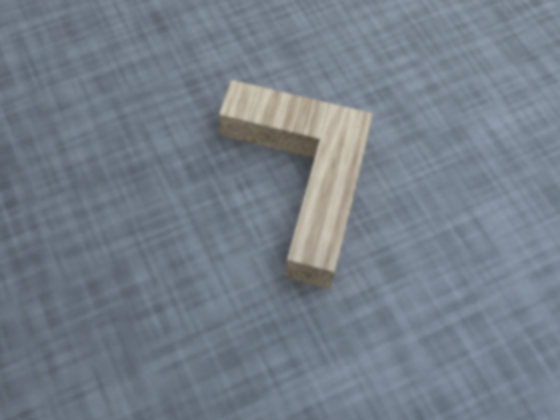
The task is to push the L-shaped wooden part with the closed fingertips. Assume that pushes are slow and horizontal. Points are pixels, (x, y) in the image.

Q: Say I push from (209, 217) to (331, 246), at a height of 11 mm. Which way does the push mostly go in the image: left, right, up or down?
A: right

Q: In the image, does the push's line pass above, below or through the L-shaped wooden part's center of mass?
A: Below it

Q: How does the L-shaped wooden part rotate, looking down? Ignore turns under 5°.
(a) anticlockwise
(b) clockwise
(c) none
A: a
